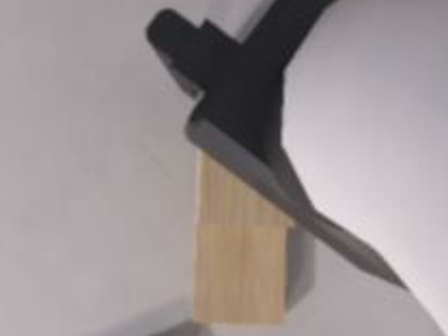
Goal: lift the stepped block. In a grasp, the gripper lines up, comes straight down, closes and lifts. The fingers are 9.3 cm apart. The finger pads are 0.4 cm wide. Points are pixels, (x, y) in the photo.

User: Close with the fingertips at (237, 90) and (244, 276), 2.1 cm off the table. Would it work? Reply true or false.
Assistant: true
